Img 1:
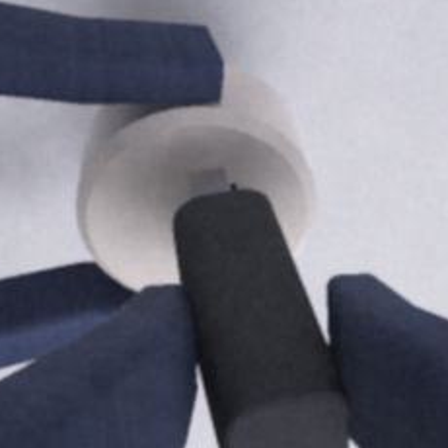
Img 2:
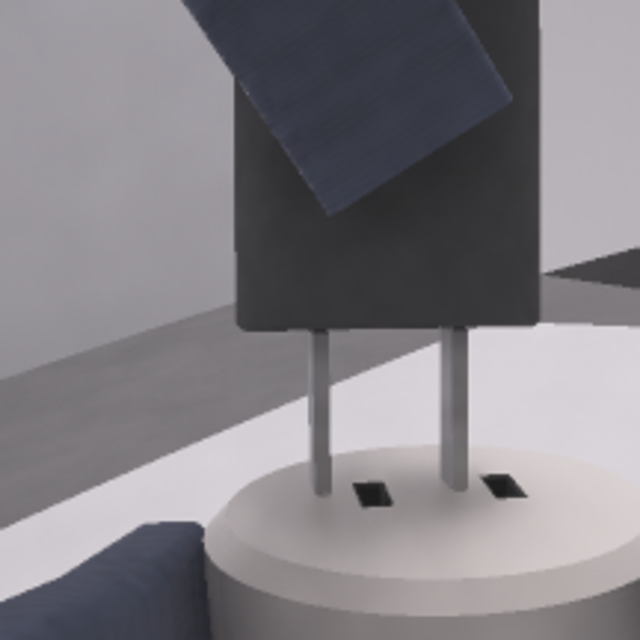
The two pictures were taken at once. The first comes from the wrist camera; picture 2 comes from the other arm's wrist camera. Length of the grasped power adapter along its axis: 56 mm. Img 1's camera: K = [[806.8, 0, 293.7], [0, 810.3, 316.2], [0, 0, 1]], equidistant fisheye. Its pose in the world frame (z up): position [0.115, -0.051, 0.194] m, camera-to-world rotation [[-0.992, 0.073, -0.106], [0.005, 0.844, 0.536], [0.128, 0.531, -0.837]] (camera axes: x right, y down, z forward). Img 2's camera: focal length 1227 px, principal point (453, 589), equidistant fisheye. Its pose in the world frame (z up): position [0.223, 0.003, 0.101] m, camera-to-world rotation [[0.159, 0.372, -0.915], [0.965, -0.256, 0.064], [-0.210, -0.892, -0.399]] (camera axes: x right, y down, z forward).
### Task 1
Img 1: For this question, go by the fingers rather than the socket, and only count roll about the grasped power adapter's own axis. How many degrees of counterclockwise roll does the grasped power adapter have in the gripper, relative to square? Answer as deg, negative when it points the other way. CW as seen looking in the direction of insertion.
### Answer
-0.2

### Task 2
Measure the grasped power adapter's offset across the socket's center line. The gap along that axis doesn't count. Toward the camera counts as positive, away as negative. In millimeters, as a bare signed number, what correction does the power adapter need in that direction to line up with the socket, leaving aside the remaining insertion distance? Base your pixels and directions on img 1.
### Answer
-5.0

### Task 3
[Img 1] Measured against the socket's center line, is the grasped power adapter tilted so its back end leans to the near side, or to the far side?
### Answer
far side

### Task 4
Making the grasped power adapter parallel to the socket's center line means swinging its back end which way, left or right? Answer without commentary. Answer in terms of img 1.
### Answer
left
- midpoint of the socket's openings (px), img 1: (216, 221)
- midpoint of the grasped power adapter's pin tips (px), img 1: (208, 201)
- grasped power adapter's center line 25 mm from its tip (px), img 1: (238, 299)
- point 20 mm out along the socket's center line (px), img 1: (223, 297)
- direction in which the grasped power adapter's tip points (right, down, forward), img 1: [-0.26, -0.70, 0.67]
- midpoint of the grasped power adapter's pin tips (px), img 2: (388, 489)
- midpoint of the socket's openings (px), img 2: (438, 489)
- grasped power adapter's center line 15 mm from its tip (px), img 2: (386, 330)
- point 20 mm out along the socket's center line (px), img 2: (436, 282)
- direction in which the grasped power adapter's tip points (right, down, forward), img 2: [0.00, 0.97, 0.24]
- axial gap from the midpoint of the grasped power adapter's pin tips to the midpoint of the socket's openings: 0.7 mm
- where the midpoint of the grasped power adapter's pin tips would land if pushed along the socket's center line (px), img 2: (388, 496)
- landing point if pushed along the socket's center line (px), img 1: (207, 199)

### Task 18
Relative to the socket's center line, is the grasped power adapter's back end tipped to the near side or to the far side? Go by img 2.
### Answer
far side

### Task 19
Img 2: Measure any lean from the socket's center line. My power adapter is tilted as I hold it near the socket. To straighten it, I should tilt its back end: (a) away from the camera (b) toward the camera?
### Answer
b

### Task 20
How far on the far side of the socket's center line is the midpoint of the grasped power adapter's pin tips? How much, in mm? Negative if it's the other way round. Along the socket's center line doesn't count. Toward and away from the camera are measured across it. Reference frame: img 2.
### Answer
-2.0

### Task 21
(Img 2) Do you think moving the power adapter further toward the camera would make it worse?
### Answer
Yes
